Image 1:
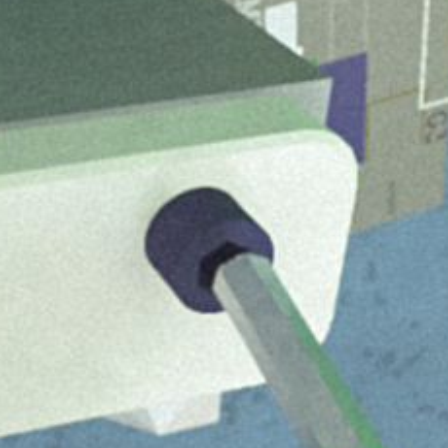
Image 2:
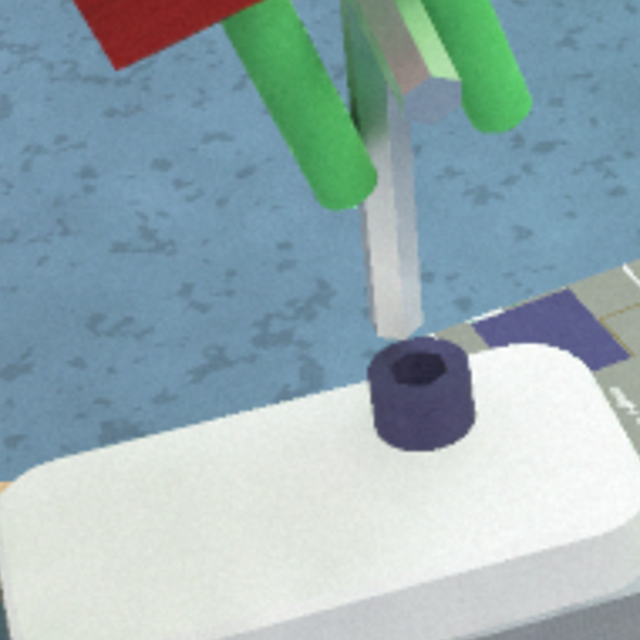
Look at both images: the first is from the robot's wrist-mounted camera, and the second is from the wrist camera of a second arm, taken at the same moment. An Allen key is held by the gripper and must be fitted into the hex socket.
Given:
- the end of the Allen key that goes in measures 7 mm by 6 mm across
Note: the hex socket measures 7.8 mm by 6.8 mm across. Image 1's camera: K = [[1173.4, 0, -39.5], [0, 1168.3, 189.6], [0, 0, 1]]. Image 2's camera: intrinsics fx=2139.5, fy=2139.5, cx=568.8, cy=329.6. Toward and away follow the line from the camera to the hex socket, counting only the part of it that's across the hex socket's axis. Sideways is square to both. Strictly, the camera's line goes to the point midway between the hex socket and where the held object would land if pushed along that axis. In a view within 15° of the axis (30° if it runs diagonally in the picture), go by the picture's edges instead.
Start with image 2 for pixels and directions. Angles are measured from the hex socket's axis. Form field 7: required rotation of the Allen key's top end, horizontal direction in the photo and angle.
Left, 2°
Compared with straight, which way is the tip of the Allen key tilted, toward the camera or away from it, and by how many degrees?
Away from the camera, 14°
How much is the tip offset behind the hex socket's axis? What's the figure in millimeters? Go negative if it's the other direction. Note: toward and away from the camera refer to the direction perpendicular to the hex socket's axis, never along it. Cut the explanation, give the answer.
3.1
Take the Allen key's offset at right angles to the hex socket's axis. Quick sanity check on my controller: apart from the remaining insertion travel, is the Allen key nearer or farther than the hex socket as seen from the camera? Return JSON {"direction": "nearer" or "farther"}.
{"direction": "farther"}
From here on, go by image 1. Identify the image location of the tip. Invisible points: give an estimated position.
[238, 271]
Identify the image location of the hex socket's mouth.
[224, 268]
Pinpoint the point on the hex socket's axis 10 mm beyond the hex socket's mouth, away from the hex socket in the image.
[266, 315]
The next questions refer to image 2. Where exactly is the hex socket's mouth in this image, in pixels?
[418, 368]
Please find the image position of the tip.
[396, 322]
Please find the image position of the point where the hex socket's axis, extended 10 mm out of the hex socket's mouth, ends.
[410, 306]
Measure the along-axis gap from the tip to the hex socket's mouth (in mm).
5.5 mm
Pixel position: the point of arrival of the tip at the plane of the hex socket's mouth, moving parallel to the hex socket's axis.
[400, 356]
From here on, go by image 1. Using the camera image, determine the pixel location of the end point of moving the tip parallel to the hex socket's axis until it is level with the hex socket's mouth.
[216, 246]
